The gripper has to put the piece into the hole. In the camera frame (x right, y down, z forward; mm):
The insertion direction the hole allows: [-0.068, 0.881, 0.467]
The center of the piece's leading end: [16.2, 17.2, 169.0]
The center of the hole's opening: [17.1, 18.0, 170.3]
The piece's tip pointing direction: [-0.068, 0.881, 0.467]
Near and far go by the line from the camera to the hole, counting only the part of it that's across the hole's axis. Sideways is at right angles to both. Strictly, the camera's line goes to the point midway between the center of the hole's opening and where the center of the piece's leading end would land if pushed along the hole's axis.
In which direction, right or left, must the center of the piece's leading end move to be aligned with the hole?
right
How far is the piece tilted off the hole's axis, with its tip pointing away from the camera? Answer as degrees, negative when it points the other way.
0
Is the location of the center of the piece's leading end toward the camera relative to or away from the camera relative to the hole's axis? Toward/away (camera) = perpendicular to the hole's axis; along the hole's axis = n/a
toward
